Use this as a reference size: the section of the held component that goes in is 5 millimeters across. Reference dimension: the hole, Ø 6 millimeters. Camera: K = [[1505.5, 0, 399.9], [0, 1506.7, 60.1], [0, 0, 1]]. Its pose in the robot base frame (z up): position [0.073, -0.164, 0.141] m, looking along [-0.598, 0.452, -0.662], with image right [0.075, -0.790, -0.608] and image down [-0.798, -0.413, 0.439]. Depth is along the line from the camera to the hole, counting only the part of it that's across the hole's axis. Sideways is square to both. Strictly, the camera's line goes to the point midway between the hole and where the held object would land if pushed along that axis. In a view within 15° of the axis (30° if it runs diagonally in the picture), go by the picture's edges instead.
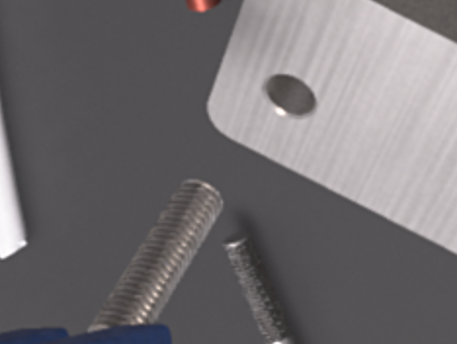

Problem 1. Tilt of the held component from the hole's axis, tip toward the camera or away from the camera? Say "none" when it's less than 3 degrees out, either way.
none
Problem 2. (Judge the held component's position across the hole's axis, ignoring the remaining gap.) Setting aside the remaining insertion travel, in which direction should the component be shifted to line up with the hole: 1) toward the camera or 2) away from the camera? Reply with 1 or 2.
2
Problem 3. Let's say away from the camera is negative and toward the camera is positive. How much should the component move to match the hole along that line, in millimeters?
-1.9 mm
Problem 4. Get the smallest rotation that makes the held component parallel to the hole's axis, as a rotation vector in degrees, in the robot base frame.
[0, 0, 0]
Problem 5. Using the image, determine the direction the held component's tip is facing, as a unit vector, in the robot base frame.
[0.10, 0.32, -0.94]
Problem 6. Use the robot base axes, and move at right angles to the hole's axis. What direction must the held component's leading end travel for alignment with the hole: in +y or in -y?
-y
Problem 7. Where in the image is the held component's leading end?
(201, 196)
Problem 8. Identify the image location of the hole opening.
(289, 96)
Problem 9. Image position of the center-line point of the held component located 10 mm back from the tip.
(157, 267)
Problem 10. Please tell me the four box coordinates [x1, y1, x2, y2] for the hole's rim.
[264, 75, 314, 117]
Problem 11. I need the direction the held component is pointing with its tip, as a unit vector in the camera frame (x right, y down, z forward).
[0.33, -0.62, 0.71]
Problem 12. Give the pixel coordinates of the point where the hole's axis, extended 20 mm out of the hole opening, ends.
(214, 222)
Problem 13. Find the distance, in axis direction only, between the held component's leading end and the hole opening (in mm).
19.4 mm
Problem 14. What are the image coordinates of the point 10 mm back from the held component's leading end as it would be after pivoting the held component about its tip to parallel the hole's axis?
(157, 267)
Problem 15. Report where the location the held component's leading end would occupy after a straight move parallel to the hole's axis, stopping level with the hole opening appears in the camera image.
(276, 75)
